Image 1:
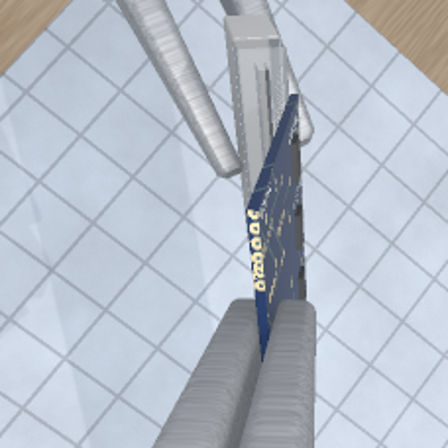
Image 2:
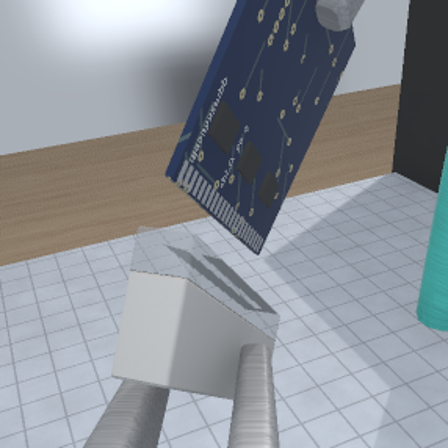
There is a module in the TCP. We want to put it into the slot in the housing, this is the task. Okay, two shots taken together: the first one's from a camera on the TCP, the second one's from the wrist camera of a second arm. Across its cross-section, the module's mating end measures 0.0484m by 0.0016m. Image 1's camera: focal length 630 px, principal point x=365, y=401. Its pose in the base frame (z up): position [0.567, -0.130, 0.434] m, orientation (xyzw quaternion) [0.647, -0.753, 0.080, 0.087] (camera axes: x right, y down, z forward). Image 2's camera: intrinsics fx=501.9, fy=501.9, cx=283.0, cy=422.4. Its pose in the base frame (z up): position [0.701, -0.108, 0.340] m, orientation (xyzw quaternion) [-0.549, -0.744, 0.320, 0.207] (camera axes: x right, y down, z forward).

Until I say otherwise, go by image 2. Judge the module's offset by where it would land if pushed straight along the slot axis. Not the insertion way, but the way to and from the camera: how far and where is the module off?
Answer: 2.5 mm too far from the camera
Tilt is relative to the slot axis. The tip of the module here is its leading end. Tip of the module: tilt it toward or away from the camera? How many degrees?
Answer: Toward, 11.0°
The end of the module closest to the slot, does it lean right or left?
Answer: It leans left.
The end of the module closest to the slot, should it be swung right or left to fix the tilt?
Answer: It should be swung right.
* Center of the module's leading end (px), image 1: x=299, y=210
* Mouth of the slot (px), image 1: x=272, y=183
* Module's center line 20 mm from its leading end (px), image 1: x=289, y=253
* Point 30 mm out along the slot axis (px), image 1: x=297, y=252
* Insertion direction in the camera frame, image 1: [-0.27, -0.70, 0.66]
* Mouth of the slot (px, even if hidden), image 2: x=227, y=281
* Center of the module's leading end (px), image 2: x=221, y=224
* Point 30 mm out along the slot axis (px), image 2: x=254, y=137
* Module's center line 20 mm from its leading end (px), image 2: x=262, y=131
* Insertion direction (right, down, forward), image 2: [-0.19, 0.98, 0.03]
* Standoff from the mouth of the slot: 11.9 mm
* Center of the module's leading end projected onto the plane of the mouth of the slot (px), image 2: x=211, y=280
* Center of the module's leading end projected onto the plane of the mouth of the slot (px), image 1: x=289, y=185
